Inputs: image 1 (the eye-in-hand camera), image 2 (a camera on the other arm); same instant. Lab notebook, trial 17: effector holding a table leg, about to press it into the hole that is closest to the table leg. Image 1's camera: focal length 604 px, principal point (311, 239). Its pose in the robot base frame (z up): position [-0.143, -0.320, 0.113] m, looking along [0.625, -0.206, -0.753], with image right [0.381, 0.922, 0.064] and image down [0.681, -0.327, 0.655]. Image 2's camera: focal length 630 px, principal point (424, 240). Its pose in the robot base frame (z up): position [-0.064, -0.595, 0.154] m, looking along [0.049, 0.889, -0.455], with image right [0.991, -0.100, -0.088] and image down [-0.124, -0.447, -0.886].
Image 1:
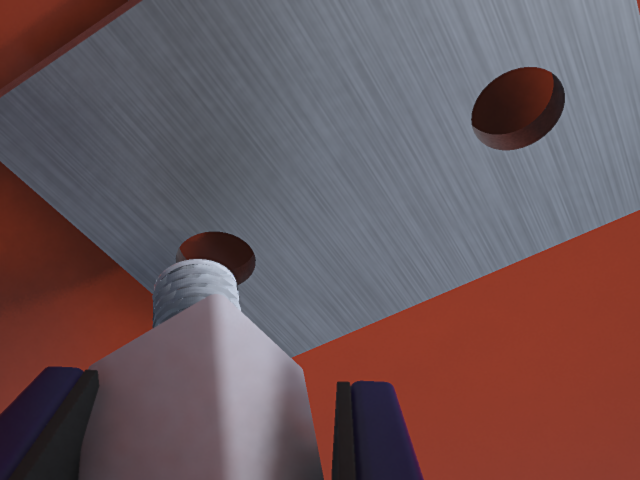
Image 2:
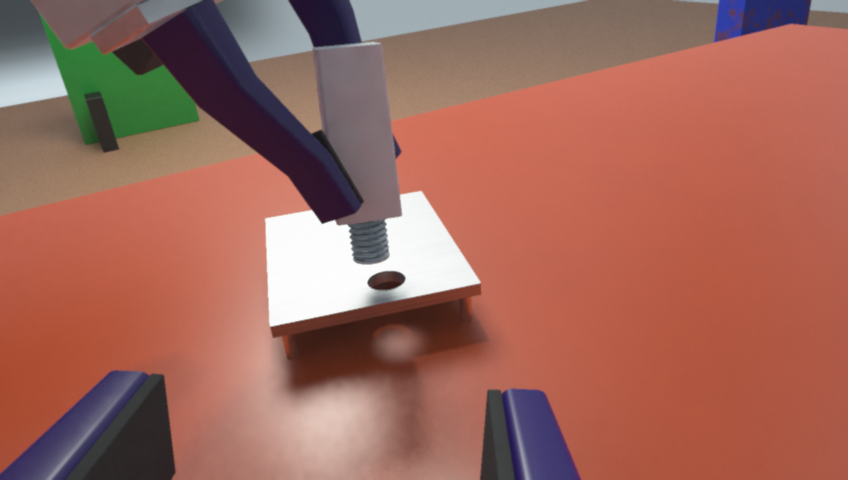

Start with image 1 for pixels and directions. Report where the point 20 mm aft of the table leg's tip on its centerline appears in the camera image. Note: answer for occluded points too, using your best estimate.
(200, 372)
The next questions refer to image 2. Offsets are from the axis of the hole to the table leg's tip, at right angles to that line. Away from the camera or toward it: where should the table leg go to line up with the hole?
Away from it
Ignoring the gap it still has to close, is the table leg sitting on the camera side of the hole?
Yes
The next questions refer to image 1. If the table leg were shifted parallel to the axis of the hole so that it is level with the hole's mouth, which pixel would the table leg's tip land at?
(200, 247)
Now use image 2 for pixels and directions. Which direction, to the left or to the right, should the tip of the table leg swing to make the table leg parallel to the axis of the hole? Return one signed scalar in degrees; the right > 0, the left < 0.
1
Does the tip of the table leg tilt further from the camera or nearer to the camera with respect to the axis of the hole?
Nearer
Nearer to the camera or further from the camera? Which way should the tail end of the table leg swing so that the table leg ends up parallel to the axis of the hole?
Nearer
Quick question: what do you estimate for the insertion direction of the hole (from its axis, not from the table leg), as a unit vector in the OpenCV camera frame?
[0.09, 0.89, 0.46]
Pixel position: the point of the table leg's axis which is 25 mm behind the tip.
(364, 199)
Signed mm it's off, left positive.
4.9 mm
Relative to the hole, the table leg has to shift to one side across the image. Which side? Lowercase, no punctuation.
right
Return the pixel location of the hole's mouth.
(386, 280)
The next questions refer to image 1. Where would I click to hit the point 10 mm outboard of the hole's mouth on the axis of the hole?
(213, 296)
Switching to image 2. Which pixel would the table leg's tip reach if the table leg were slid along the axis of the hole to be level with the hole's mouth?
(374, 282)
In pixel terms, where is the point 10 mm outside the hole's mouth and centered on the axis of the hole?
(383, 259)
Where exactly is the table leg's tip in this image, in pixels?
(371, 258)
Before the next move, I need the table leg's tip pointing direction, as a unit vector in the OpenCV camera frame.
[0.08, 0.94, 0.34]
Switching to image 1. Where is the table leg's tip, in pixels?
(195, 288)
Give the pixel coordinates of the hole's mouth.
(216, 261)
